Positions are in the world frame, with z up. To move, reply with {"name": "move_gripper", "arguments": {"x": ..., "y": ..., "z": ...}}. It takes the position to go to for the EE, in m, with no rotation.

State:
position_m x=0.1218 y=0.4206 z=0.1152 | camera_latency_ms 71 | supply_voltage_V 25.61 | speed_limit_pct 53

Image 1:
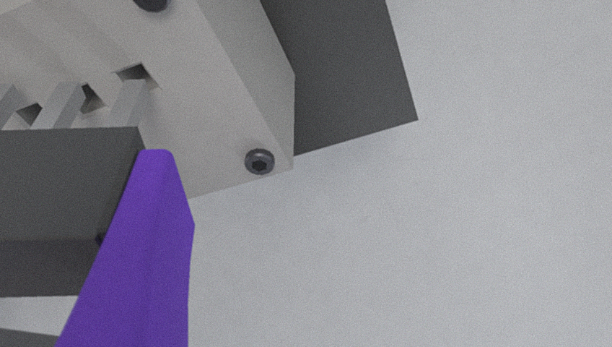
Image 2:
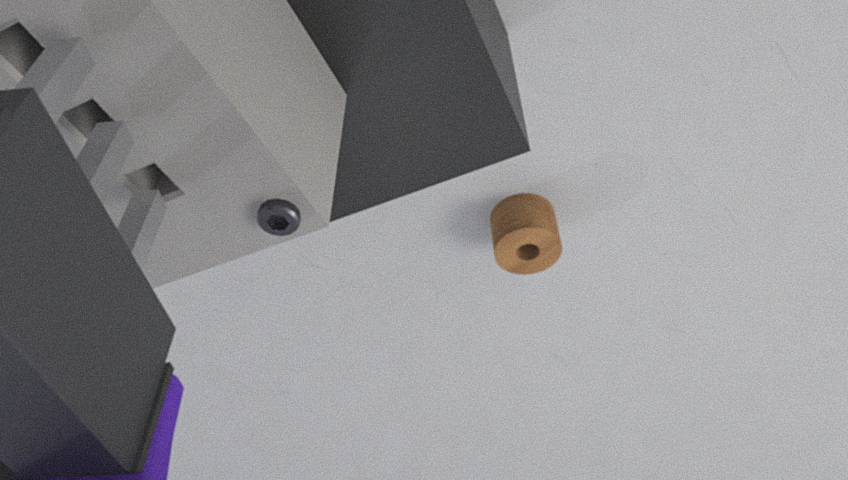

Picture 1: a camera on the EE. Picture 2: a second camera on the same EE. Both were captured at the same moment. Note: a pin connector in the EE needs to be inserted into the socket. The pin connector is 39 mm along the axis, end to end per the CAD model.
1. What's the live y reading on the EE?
0.4206 m
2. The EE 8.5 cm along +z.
{"name": "move_gripper", "arguments": {"x": 0.1218, "y": 0.4206, "z": 0.2002}}
